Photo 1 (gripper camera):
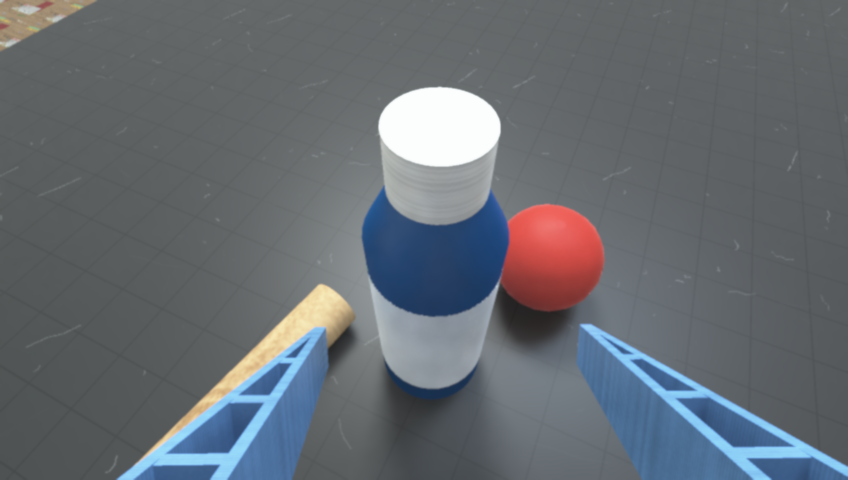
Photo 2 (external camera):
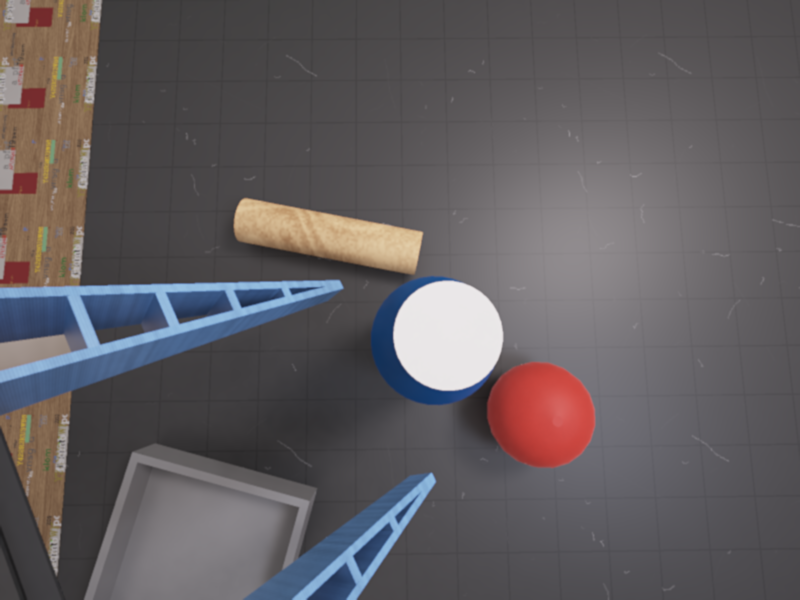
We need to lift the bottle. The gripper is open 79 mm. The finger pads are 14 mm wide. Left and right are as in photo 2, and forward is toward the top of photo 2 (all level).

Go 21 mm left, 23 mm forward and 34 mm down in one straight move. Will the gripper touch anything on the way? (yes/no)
no
